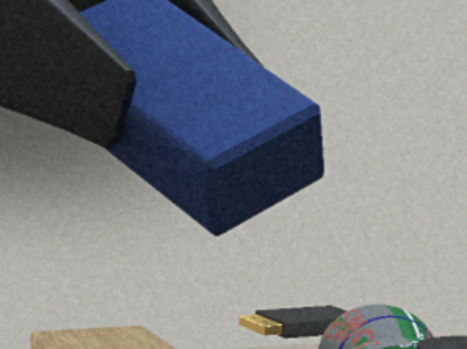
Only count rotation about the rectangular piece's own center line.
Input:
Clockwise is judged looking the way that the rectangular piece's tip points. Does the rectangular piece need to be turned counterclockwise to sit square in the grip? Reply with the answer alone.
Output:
yes
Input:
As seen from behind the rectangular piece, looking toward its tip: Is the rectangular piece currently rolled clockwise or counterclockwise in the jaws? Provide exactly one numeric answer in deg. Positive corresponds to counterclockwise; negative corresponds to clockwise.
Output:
-26
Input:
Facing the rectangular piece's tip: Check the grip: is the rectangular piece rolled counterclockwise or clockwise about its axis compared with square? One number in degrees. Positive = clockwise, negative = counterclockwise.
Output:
-26
